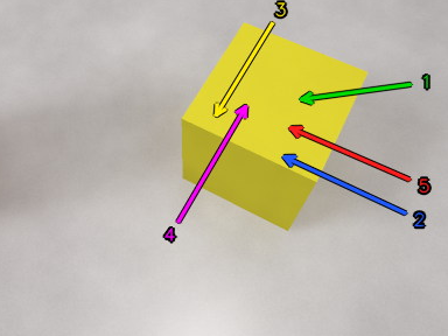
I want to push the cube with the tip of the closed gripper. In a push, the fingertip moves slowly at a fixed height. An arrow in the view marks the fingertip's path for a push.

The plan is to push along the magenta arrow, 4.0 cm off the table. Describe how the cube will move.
It slides, and turns clockwise by about 30° (seen from above).

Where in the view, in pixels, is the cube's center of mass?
(266, 130)

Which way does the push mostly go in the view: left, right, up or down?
up
